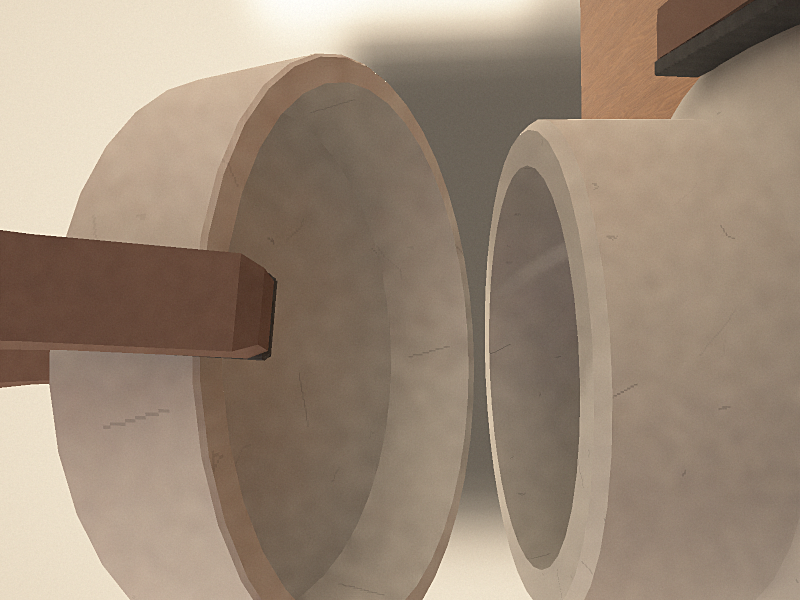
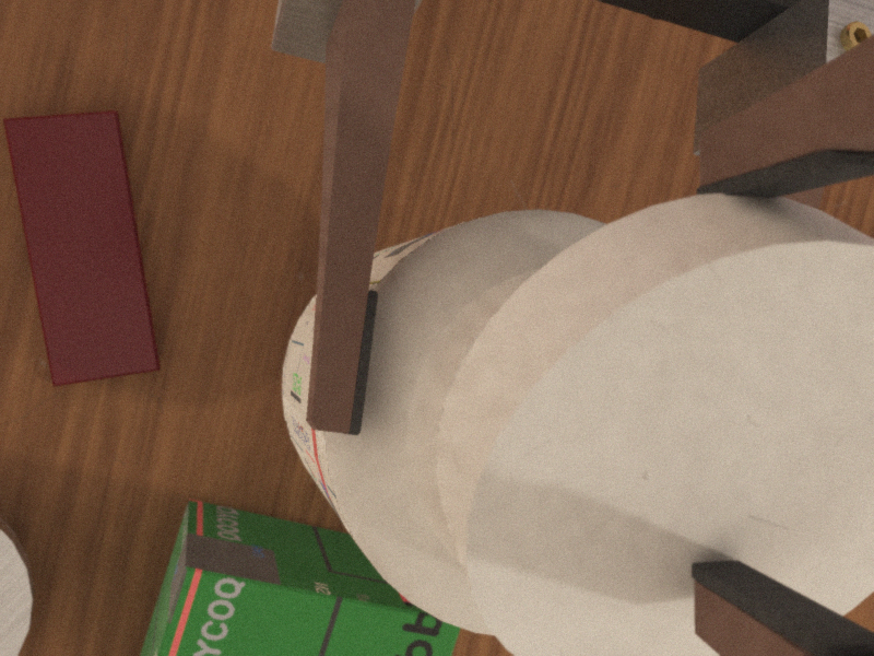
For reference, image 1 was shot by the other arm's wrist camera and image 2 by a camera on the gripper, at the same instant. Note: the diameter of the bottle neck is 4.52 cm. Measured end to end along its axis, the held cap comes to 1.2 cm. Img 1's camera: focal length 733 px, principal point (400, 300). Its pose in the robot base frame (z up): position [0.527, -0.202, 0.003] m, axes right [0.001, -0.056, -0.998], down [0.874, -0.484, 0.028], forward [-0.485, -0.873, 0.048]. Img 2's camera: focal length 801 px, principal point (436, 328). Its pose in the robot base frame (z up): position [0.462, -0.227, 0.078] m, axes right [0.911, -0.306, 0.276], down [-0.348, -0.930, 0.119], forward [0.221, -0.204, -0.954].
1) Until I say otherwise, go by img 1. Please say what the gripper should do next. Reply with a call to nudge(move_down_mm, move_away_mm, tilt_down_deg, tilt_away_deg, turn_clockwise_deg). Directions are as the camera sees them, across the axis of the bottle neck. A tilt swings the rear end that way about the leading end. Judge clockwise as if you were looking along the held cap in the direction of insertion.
nudge(1.7, 4.6, 0, -27, 0)
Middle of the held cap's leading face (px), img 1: (384, 347)
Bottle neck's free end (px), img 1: (522, 363)
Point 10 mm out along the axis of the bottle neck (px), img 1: (417, 365)
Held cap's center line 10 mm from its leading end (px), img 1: (288, 350)
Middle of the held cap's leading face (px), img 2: (673, 426)
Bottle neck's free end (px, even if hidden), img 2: (620, 450)
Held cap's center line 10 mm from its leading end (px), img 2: (725, 488)
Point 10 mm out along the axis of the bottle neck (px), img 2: (666, 465)
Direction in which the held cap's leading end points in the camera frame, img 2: [-0.22, -0.47, 0.85]
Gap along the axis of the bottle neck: 13 mm
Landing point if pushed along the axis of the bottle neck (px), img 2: (610, 410)
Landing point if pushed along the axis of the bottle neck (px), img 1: (533, 344)
